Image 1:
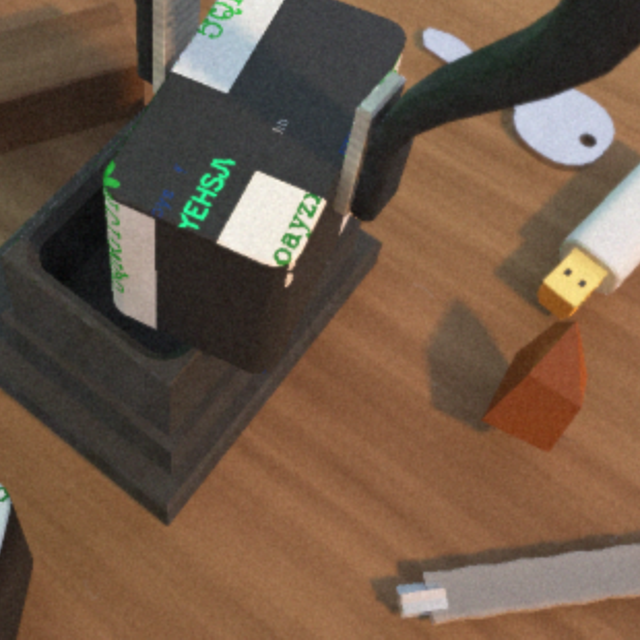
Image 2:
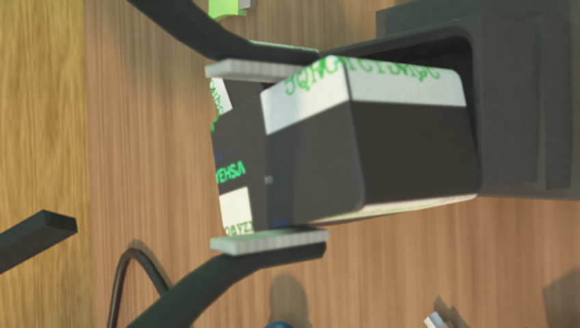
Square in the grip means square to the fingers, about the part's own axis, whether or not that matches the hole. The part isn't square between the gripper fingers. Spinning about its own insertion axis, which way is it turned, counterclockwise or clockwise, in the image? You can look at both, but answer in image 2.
counterclockwise
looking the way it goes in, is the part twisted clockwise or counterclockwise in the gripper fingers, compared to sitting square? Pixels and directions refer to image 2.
counterclockwise
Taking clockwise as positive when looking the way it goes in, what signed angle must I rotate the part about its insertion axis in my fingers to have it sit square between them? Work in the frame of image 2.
12°
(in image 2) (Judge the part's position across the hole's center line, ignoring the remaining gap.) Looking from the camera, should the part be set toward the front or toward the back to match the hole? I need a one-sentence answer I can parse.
It should be set toward the back.
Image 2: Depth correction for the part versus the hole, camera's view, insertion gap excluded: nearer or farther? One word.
farther
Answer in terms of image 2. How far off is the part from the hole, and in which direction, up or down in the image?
11.1 mm down
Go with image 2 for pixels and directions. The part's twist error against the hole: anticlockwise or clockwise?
The twist error is anticlockwise.
